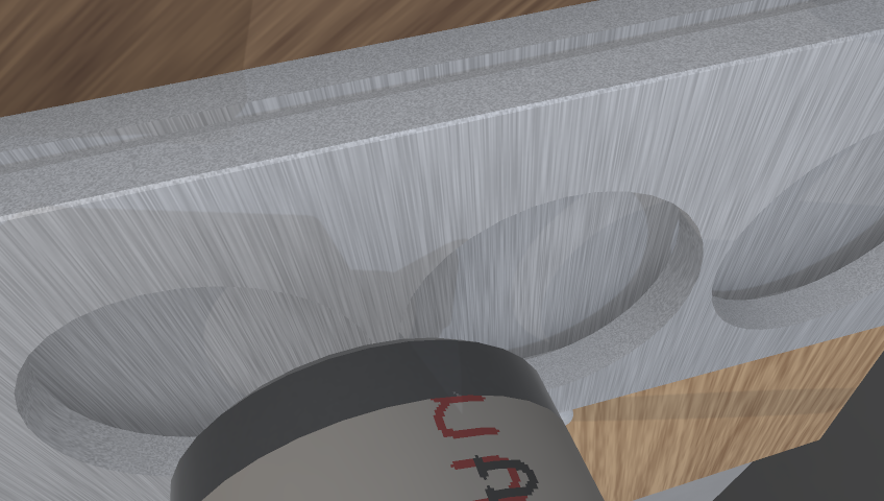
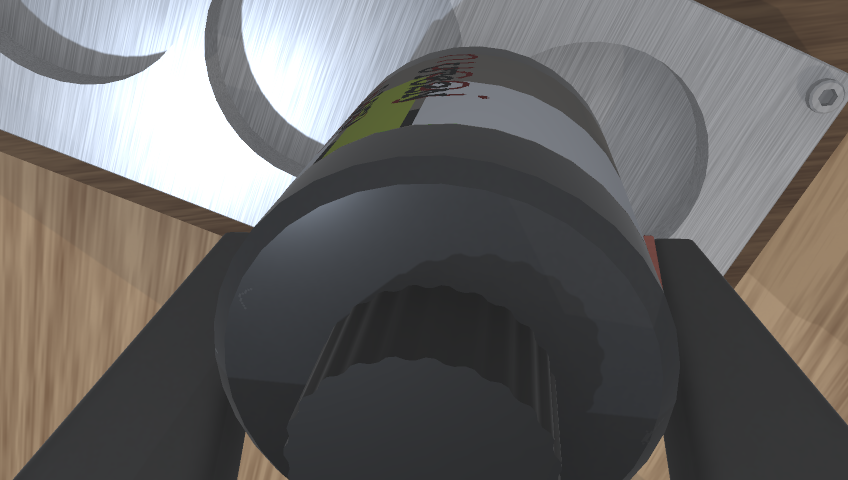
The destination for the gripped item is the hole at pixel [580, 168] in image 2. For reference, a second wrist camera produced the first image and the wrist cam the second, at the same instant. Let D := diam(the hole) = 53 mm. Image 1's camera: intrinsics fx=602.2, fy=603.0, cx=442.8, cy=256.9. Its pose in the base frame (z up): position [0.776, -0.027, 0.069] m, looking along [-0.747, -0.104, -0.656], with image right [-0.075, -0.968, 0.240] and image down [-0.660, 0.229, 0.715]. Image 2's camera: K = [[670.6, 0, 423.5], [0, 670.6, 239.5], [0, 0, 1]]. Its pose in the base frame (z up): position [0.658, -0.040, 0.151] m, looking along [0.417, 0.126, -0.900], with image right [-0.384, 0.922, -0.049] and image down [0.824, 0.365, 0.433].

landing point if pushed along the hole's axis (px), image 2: [471, 150]
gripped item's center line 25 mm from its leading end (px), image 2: [462, 235]
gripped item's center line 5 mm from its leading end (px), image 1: [379, 482]
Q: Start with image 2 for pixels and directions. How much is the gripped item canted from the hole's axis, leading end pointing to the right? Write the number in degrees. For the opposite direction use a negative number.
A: 4.4
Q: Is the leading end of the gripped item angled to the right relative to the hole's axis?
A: yes
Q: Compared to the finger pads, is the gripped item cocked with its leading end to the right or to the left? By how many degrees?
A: 4.6 deg right
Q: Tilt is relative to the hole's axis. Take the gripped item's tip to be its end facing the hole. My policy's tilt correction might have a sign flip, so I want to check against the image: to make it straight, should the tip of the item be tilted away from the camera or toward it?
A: The tip should be tilted toward the camera.
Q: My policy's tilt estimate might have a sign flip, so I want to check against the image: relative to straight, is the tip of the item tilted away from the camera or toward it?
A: The tip is tilted away from the camera.
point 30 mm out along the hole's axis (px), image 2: [608, 227]
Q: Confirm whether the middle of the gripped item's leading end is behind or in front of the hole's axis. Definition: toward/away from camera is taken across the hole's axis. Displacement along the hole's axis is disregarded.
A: in front
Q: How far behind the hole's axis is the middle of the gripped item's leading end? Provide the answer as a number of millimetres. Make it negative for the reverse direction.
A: -11
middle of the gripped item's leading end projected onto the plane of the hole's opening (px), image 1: [352, 342]
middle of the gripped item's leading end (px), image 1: [370, 448]
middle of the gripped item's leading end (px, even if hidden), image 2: [473, 179]
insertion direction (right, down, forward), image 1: [-0.24, -0.72, 0.66]
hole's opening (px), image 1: [215, 397]
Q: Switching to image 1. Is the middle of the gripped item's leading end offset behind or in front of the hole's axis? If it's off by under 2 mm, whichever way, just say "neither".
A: in front
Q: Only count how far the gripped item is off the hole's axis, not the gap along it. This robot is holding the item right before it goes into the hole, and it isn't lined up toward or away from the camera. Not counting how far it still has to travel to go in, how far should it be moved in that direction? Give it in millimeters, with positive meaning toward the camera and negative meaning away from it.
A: -11 mm
